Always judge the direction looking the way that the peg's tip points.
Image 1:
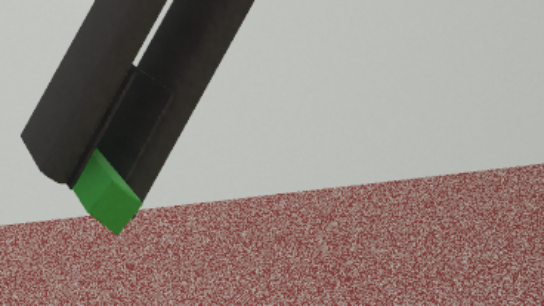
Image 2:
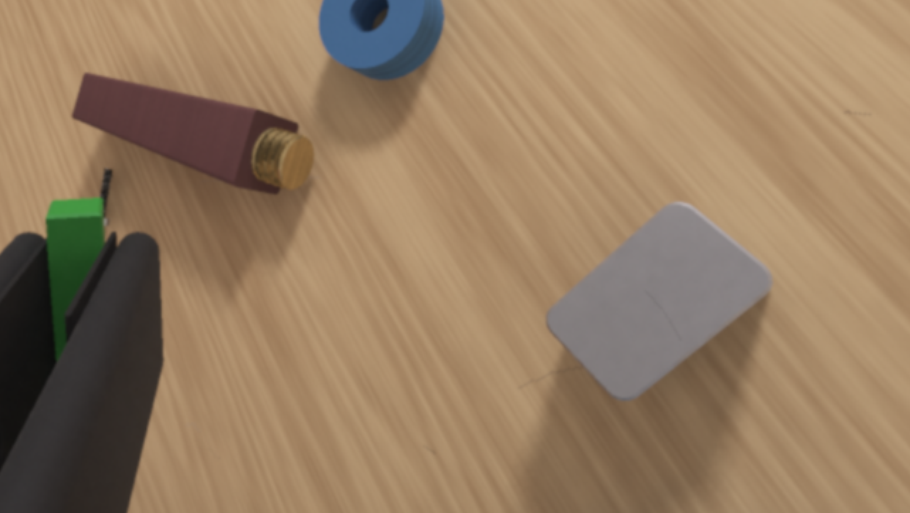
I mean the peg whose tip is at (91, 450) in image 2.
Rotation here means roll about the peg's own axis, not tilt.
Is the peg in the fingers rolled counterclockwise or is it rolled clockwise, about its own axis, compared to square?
counterclockwise
